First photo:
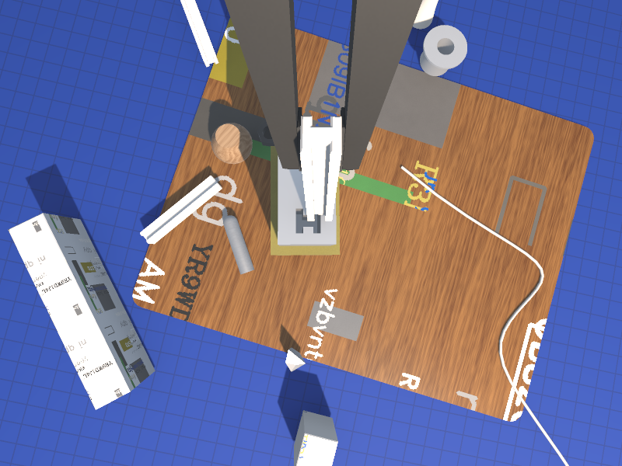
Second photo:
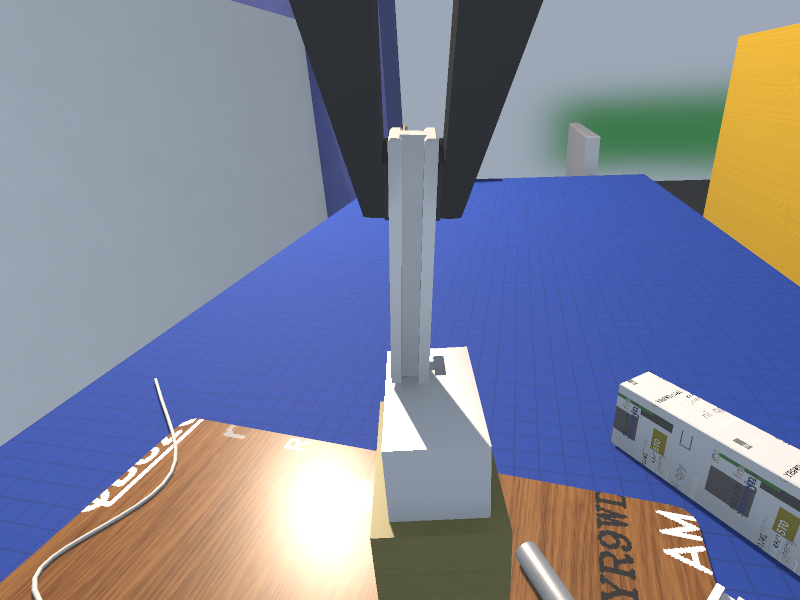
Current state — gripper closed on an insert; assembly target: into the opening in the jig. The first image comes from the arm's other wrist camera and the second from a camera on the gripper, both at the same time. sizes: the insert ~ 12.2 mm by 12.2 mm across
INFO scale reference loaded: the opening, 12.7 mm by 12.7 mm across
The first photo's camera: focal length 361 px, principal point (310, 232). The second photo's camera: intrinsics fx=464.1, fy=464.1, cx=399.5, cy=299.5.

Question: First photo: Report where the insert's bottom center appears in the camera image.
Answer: (319, 209)
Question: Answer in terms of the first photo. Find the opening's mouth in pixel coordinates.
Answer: (308, 221)
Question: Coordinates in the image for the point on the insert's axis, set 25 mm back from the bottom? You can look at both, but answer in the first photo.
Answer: (320, 193)
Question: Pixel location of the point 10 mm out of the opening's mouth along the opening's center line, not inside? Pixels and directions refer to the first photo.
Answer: (309, 219)
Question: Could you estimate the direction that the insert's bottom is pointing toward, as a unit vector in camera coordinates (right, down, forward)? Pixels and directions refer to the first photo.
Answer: [0.02, 0.22, 0.97]
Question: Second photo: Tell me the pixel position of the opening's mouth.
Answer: (426, 366)
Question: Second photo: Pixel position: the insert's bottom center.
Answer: (410, 372)
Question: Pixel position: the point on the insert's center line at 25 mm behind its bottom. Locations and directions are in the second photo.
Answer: (410, 311)
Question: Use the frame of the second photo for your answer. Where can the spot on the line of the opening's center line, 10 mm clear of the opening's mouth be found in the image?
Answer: (425, 341)
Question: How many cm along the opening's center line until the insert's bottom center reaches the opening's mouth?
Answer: 0.14 cm
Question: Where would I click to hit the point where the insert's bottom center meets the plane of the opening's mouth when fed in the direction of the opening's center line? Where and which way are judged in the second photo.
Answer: (410, 375)
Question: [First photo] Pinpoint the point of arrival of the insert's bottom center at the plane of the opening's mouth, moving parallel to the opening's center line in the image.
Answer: (319, 210)
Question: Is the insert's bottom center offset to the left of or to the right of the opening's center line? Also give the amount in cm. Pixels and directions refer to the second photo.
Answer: left, 0.59 cm
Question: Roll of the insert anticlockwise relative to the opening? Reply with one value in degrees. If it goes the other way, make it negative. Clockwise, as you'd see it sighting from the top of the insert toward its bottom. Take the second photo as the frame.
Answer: -2
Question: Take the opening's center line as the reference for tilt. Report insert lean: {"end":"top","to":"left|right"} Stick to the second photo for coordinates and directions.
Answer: {"end":"top","to":"right"}
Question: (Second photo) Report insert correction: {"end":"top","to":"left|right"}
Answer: {"end":"top","to":"left"}
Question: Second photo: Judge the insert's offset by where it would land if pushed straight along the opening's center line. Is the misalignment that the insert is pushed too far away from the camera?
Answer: No
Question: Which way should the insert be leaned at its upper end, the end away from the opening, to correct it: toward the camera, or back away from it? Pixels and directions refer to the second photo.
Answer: Back away from it
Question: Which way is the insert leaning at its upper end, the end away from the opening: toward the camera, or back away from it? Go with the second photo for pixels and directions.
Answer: Toward the camera
